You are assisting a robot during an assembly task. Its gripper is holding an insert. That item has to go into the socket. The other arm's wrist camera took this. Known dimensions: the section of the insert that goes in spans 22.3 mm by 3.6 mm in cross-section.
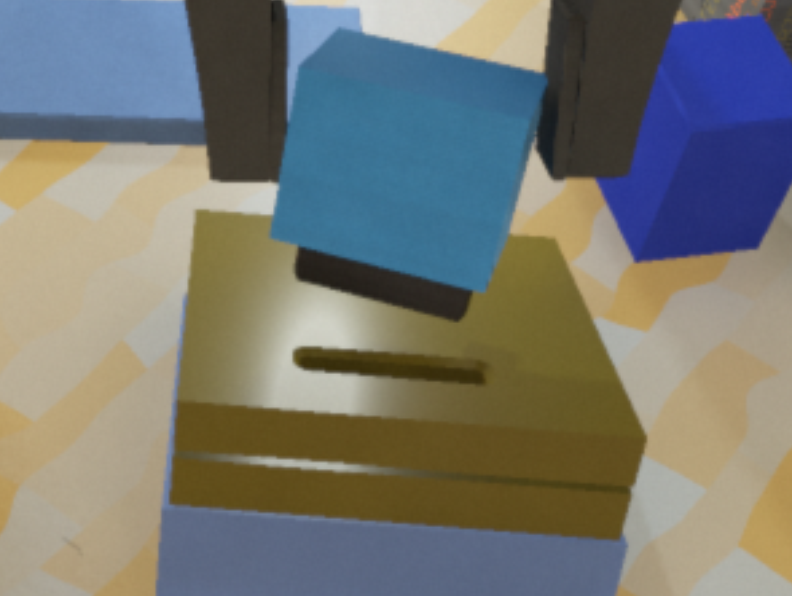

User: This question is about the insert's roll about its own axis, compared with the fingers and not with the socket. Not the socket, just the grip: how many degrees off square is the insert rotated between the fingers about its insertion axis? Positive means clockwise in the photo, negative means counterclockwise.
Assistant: 17°
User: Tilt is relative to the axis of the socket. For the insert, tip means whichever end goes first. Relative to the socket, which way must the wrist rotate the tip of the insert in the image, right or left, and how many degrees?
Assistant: Right, 4 degrees
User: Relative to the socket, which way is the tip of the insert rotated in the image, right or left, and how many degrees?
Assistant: Left, 4 degrees
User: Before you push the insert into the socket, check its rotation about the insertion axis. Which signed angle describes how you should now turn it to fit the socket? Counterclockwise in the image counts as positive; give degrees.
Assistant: +16°
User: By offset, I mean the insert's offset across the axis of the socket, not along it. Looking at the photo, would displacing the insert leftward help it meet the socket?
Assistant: No
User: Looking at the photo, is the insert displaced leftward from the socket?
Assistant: Yes
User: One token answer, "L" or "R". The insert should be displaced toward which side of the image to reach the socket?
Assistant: R
